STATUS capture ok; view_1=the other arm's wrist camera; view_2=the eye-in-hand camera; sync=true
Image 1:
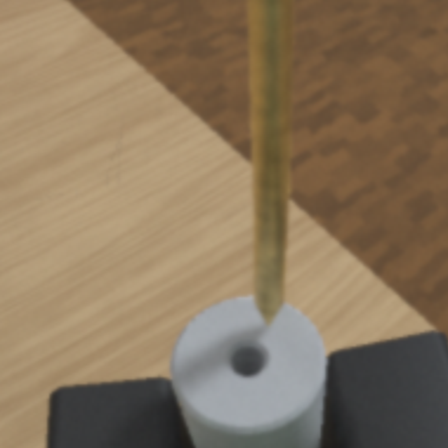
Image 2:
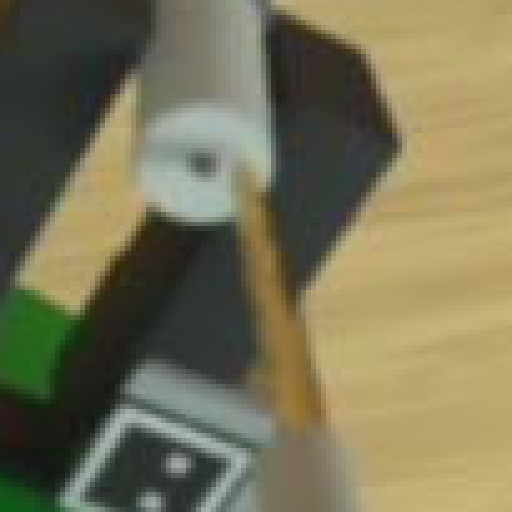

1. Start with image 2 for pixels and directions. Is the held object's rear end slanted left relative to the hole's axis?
No
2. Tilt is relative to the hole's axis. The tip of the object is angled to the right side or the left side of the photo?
It is angled to the left side.
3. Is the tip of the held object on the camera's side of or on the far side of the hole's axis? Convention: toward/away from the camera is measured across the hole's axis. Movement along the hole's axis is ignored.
Camera's side
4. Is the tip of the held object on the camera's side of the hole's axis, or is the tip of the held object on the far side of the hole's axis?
Camera's side
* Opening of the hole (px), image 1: [247, 359]
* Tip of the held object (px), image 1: [268, 324]
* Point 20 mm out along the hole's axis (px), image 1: [222, 192]
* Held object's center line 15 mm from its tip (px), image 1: [271, 194]
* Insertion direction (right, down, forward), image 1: [0.16, 0.74, 0.65]
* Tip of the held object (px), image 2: [238, 154]
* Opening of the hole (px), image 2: [201, 166]
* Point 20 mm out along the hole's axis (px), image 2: [204, 312]
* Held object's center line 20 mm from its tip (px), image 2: [266, 296]
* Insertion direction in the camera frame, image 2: [-0.02, -0.57, 0.82]
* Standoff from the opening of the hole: 0.2 mm
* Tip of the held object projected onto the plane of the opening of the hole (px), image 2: [238, 153]
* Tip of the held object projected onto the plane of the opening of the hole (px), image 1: [268, 325]
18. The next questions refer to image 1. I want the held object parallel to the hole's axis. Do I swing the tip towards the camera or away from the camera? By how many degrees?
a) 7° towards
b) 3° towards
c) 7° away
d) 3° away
d
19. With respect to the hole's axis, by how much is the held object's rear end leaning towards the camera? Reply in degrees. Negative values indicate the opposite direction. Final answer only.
-3
